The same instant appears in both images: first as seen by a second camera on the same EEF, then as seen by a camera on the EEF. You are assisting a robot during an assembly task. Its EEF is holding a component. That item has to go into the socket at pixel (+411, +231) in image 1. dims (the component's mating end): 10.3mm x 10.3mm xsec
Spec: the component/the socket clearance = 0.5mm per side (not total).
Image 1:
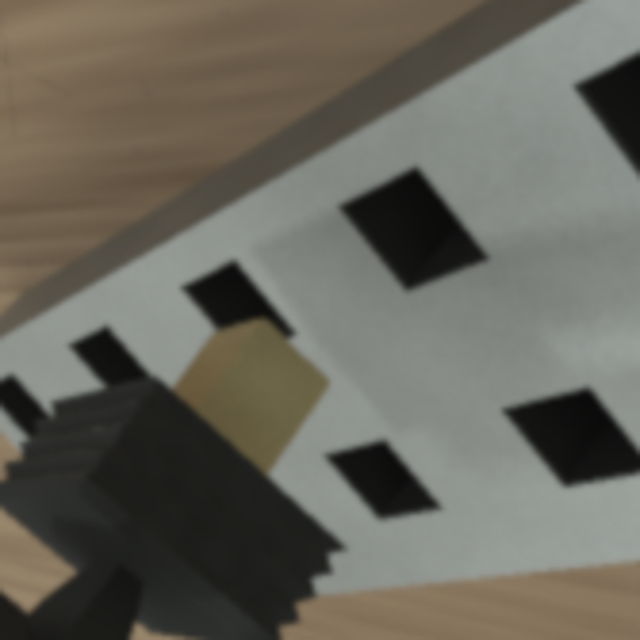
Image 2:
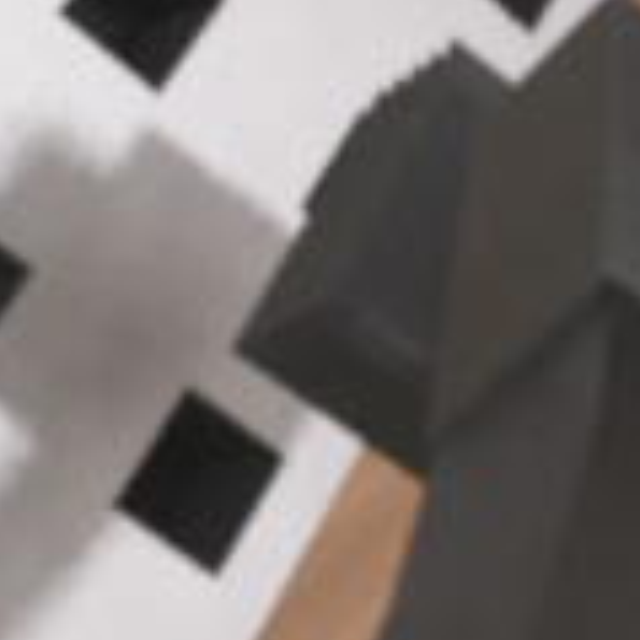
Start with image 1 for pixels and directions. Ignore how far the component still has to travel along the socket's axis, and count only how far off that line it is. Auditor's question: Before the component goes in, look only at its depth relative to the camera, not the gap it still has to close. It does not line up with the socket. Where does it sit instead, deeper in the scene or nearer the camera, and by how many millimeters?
Deeper in the scene, 11.5 mm
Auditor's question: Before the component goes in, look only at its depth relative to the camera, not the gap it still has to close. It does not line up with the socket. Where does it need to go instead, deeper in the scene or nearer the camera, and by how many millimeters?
Nearer the camera, 11.5 mm
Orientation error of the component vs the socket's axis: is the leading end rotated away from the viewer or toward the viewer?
Toward
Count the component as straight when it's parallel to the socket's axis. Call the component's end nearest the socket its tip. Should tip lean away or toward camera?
away
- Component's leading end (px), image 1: (272, 355)
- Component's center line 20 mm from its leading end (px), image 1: (167, 502)
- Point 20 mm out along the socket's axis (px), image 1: (307, 356)
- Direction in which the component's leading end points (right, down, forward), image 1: [0.58, -0.78, 0.23]
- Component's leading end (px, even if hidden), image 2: (344, 352)
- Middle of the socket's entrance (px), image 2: (202, 481)
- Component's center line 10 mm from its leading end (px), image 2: (402, 323)
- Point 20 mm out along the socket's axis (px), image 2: (314, 482)
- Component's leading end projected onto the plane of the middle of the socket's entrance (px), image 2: (264, 360)
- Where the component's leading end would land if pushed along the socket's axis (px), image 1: (342, 271)
